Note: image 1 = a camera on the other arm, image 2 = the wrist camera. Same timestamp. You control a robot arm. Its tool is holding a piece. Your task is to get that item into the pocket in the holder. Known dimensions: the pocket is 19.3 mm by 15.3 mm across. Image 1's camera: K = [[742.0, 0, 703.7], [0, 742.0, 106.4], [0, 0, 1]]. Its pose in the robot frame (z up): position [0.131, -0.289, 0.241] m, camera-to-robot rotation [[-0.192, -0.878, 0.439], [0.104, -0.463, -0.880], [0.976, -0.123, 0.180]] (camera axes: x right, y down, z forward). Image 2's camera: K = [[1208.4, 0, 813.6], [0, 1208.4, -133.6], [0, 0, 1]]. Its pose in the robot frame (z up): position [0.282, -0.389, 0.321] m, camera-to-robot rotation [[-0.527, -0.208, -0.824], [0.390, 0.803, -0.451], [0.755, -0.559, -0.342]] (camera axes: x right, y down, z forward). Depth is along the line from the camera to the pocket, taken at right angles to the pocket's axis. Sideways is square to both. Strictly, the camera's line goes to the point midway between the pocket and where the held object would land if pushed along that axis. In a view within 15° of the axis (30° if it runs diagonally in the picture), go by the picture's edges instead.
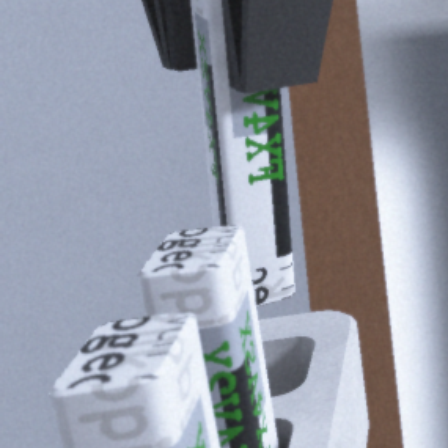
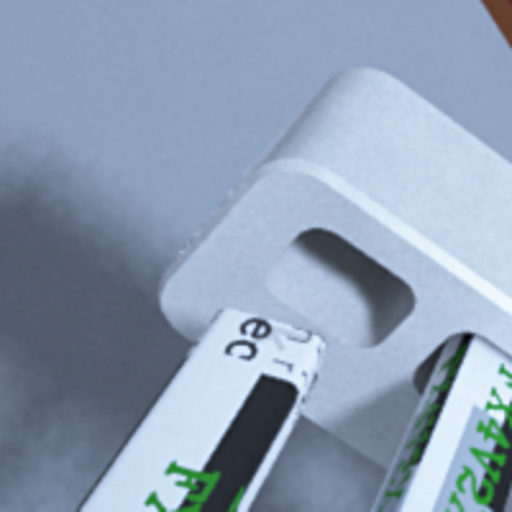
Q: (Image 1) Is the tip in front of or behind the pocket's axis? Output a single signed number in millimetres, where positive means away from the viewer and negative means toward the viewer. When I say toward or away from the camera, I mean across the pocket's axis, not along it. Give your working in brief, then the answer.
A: Image 1: tip at (256, 289), pocket at (265, 368)
Image 2: tip at (267, 349), pocket at (340, 289)
Let g be the gap along the axis, d the offset away from image 1's camera, and s the offset to the right in image 1
s ≈ 0.6 mm
In image 1 it looks 14.4 mm out along the axis: 0.86 g + 0.52 d = 14.4
In image 2 it looks -4.1 mm across the axis (right is positive): -1.0 d - 0.06 s = -4.1
Solving: g = 14.3 mm, d = 4.1 mm
Answer: 4.1
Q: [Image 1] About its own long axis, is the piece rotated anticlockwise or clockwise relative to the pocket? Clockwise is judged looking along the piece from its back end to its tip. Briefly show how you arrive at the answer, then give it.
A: Across its tip, its midline runs from (228, 296) to (284, 283)
Matched to the pocket, that would run from (228, 292) to (284, 287)
So it's rolled about 23° anticlockwise
Answer: Anticlockwise
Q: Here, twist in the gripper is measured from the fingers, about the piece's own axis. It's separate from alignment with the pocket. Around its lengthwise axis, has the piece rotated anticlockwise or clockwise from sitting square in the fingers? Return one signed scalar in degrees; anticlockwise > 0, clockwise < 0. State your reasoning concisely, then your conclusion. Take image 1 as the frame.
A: Across its tip, its midline runs from (228, 296) to (284, 283)
Square in the fingers, that would run from (231, 299) to (281, 280)
So it's rolled about 18° clockwise
Answer: -18
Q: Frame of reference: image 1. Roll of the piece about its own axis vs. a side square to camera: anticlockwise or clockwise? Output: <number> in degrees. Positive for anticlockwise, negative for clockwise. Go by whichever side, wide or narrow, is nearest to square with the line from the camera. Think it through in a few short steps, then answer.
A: Across its tip, its midline runs from (228, 296) to (284, 283)
Square to the camera, that would run from (227, 294) to (284, 284)
So it's rolled about 10° anticlockwise
Answer: 10
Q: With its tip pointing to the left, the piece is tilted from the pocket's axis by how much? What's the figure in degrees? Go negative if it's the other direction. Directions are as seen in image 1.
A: 3
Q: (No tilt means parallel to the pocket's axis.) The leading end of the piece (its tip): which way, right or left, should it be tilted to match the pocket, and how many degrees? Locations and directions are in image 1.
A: Right, 3°
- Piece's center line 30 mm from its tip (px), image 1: (243, 137)
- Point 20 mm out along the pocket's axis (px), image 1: (250, 272)
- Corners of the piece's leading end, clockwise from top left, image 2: (222, 306), (325, 336), (310, 391), (209, 362)
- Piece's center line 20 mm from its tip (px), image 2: (190, 472)
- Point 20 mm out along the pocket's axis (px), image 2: (275, 398)
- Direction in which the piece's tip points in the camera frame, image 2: [0.00, -0.31, 0.95]
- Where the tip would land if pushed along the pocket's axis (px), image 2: (314, 274)
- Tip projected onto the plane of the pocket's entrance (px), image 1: (267, 355)
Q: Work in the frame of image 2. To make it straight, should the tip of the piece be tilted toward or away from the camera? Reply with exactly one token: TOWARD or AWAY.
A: TOWARD
